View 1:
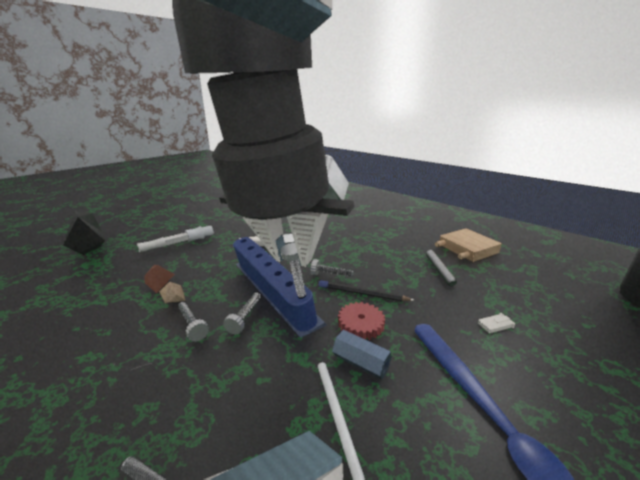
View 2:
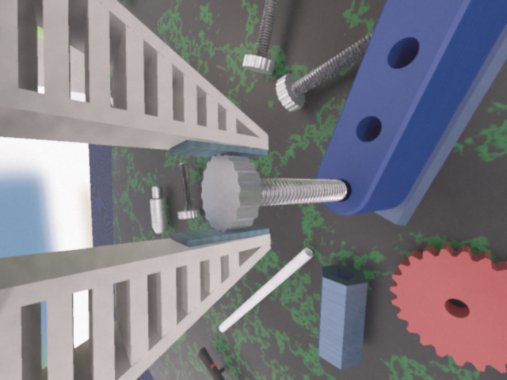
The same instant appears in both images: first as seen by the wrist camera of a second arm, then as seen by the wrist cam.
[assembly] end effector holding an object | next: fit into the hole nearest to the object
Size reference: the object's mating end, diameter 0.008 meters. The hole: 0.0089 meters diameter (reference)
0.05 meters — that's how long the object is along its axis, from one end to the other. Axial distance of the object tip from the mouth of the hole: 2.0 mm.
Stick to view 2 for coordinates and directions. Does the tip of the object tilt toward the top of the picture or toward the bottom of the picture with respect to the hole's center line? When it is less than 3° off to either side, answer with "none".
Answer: none
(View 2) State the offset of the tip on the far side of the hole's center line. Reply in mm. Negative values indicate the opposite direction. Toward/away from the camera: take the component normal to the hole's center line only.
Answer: 0.0
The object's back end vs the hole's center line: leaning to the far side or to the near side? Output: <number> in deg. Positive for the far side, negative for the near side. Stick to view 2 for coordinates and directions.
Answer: 0
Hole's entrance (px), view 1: [301, 295]
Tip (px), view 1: [301, 294]
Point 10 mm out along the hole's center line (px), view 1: [299, 287]
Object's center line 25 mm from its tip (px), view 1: [296, 272]
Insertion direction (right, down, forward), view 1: [0.15, 0.86, 0.49]
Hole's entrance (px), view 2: [340, 190]
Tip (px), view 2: [337, 190]
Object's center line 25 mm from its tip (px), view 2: [291, 191]
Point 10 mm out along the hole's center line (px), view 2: [324, 190]
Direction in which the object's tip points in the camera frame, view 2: [0.79, -0.01, 0.61]
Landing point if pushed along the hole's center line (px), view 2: [340, 190]
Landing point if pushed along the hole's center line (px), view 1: [301, 295]
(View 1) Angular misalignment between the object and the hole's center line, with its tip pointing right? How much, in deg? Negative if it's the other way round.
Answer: 0
